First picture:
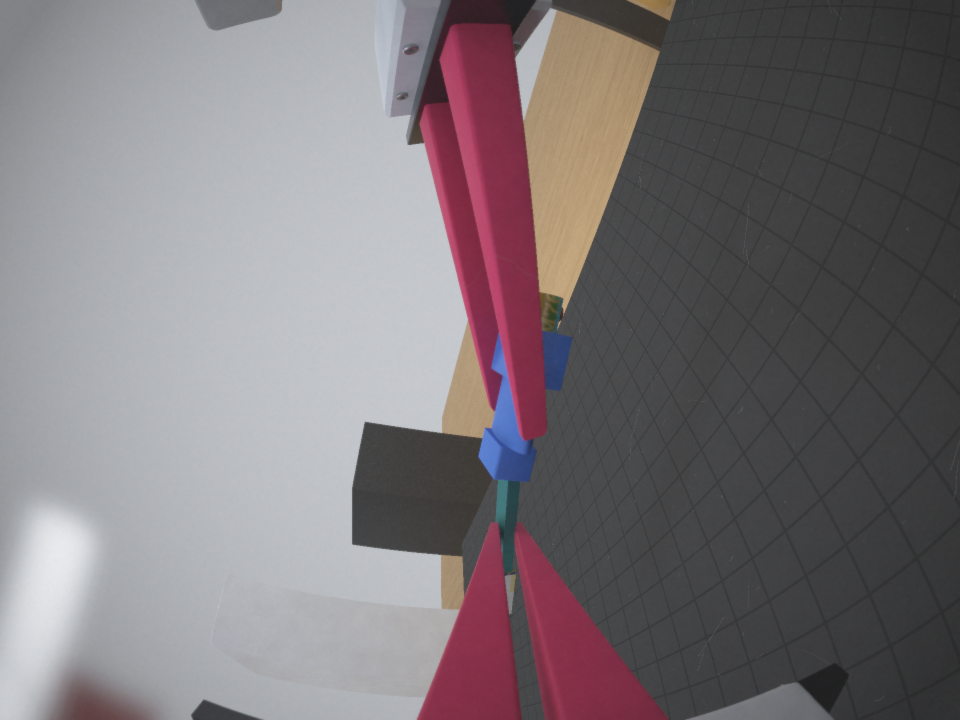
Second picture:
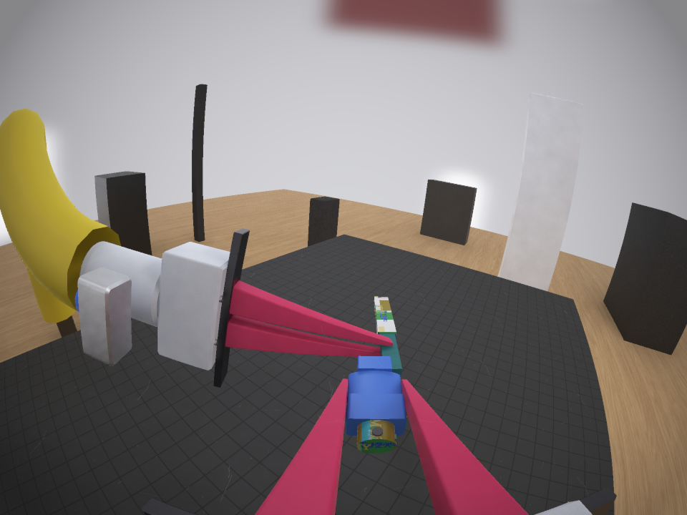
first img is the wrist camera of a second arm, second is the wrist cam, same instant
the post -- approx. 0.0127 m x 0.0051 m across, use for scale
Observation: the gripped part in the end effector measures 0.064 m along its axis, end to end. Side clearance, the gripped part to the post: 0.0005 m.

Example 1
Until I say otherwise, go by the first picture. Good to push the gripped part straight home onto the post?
No. Swing the gripped part's tail end 9 deg left and 4 deg towards the camera, pivoting on its leading end. Shift the gripped part 2.7 mm right and 14.8 mm away from the camera. Then slide it straight on.

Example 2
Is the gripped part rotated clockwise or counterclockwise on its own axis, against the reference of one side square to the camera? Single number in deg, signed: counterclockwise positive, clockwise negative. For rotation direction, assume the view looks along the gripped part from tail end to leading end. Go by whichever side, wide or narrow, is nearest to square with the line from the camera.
23
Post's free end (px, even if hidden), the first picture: (510, 457)
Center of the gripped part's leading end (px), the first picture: (502, 469)
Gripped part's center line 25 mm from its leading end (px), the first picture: (517, 404)
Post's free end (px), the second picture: (392, 372)
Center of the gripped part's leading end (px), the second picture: (373, 363)
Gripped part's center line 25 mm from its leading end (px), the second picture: (374, 391)
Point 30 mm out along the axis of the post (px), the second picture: (396, 399)
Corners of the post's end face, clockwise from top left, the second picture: (383, 368), (402, 368), (401, 375), (382, 375)
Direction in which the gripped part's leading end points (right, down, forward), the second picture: [0.06, -0.36, 0.93]
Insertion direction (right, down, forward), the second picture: [0.06, -0.20, 0.98]
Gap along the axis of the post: 1.3 mm
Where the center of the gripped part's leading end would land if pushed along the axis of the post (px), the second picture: (373, 362)
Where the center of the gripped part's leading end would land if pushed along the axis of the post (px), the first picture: (502, 472)
